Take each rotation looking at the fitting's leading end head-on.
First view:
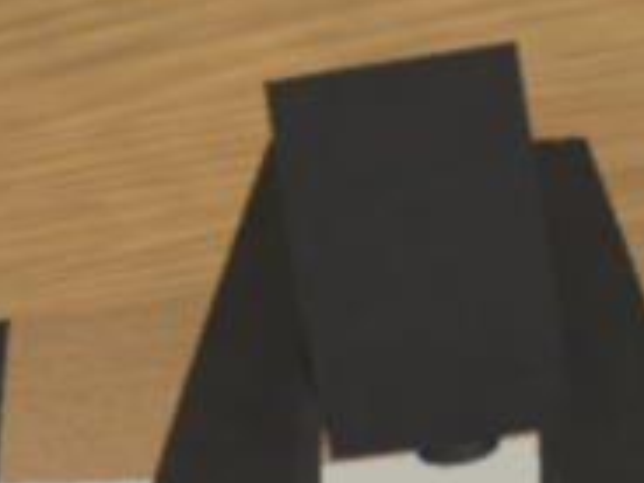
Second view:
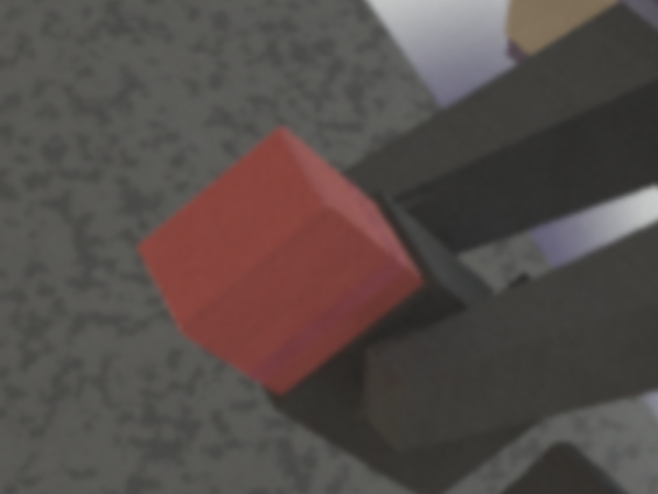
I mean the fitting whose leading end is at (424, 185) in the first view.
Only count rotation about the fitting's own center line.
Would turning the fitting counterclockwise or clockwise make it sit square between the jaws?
Counterclockwise
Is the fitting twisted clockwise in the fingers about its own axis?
Yes
